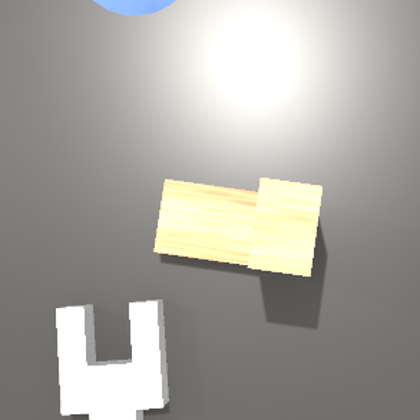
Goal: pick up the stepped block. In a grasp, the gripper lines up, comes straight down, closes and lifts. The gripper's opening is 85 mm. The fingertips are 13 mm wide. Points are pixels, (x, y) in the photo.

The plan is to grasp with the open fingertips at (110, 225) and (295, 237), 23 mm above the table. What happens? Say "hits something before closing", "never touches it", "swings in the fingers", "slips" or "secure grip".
hits something before closing
